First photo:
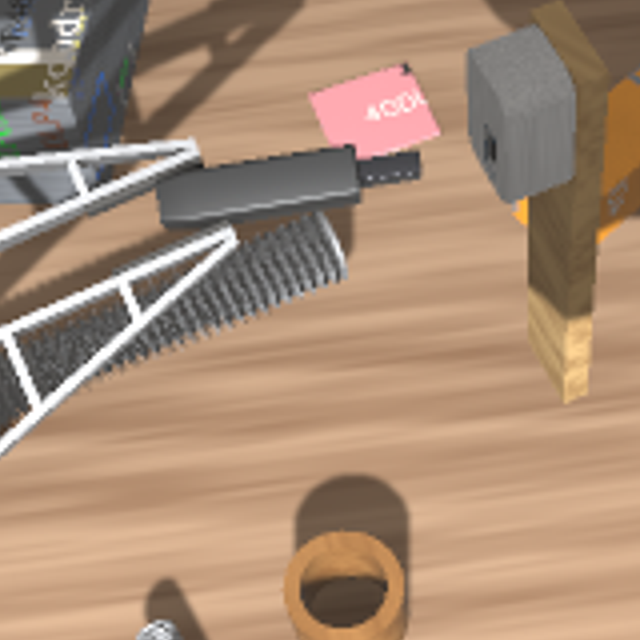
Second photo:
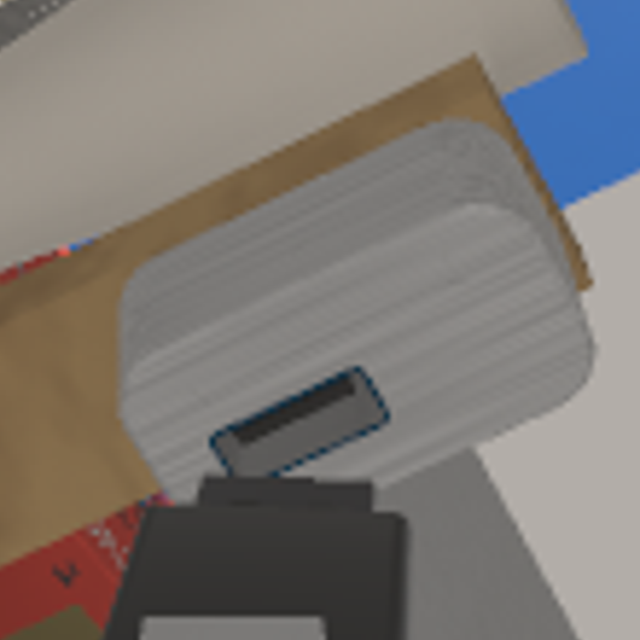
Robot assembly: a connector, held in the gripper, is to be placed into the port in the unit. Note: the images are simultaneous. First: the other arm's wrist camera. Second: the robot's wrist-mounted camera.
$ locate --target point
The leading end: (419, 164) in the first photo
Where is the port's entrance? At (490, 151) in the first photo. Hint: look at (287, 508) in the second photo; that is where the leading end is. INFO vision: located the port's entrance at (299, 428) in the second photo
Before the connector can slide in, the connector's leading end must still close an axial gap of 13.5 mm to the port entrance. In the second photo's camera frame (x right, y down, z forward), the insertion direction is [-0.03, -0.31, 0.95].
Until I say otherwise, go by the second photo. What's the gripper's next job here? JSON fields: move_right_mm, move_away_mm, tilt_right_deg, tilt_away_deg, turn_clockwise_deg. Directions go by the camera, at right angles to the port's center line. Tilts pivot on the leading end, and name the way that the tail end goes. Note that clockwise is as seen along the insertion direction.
{"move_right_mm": 1.4, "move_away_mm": 3.0, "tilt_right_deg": 6, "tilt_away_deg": 15, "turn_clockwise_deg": -28}
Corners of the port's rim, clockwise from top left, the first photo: (484, 124), (495, 141), (495, 178), (485, 160)
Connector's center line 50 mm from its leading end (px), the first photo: (165, 205)
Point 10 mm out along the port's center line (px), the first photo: (443, 170)
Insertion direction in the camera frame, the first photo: [0.90, -0.39, 0.22]
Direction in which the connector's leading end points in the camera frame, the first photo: [0.98, -0.16, 0.10]
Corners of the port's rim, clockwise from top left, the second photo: (212, 439), (358, 370), (387, 418), (242, 486)
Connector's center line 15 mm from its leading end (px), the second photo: (272, 600)
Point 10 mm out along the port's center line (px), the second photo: (308, 511)
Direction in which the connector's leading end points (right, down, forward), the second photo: [0.09, -0.08, 0.99]
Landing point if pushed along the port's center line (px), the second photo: (277, 396)
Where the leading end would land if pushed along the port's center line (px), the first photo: (483, 139)
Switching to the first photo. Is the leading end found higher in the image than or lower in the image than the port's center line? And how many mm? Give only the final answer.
Higher, 2.7 mm
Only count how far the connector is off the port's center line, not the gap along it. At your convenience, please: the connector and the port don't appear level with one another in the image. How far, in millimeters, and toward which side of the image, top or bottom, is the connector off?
Toward the top, 2.7 mm
